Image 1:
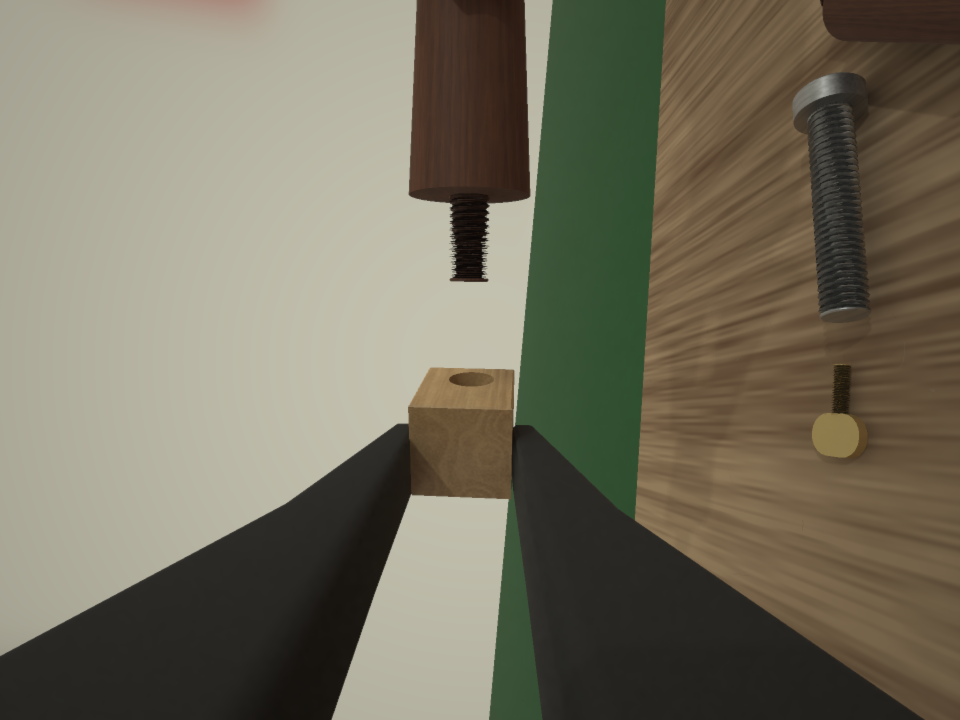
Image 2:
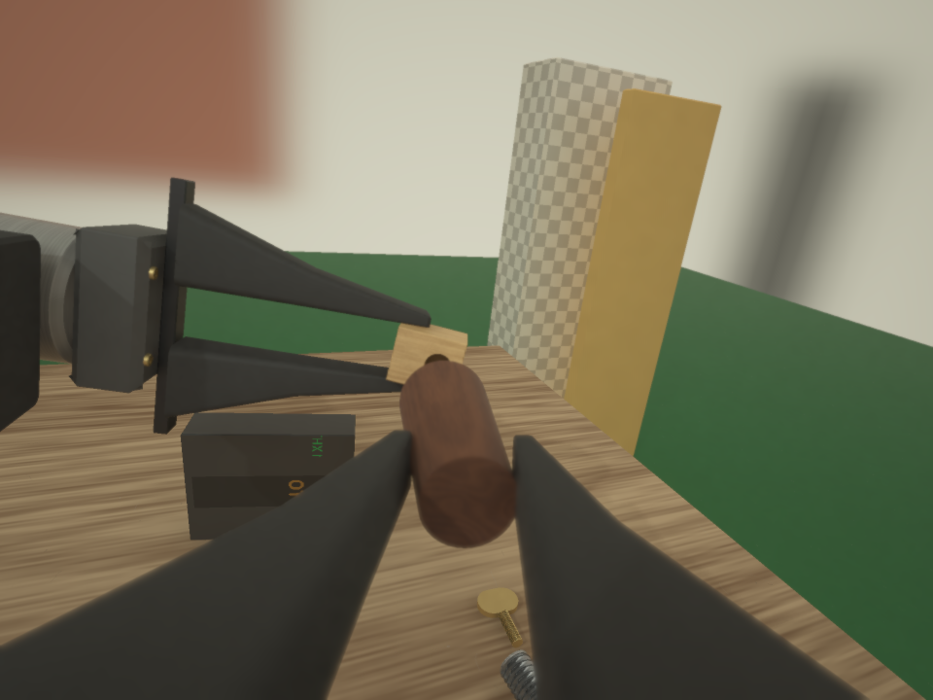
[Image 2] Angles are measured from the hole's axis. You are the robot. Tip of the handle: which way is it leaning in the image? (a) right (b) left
b
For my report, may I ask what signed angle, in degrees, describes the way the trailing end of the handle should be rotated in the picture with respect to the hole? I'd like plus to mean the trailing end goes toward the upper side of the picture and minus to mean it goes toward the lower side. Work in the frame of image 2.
+2°
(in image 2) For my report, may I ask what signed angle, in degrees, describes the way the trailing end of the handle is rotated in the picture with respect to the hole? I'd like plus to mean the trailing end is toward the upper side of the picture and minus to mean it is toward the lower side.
-2°
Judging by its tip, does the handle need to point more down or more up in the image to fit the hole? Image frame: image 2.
down
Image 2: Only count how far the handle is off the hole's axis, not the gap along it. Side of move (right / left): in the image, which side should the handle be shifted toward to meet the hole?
Left
